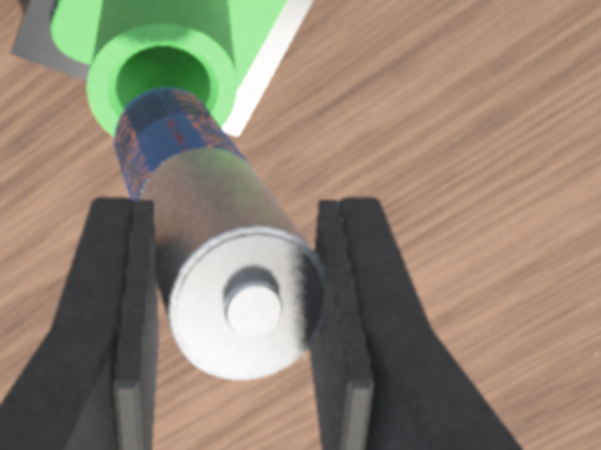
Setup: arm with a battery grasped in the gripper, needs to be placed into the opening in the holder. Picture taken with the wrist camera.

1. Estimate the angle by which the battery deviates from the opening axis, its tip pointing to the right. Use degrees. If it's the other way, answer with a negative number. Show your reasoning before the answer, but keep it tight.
Tip at (164, 136)
50 mm back along its center line: (223, 250)
If it were straight, that would be at (159, 352)
The difference has a component of 59.5 px to the right
At about 7.81 px/mm, that's 59.5 / 7.81 = 7.6 mm
Its tail end leans asin(7.6 / 50) = 9° that way, so its tip points to the left
=> -9
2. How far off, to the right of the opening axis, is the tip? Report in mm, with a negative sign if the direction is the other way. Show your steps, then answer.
Tip at (164, 136), opening at (163, 90)
Gap along the axis ≈ 18.4 mm
Pushed straight in, it lands at (165, 83)
Its miss has a component of 2.7 px to the right
Scale that way ≈ 5.09 px/mm
Offset = 2.7 / 5.09 = 0.5 mm
=> 0.5
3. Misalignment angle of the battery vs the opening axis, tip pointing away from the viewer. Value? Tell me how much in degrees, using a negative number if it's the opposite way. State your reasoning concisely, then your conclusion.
Tip at (164, 136)
50 mm back along its center line: (223, 250)
If it were straight, that would be at (159, 352)
The difference has a component of 86.5 px toward the viewer
At about 5.75 px/mm, that's 86.5 / 5.75 = 15.0 mm
Its tail end leans asin(15.0 / 50) = 17° that way, so its tip points away from the viewer
=> 17
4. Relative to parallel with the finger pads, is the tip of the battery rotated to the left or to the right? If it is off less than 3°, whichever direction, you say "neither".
left
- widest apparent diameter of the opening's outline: 97 px
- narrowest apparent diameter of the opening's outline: 82 px
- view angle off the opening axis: 31°
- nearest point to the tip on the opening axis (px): (161, 144)
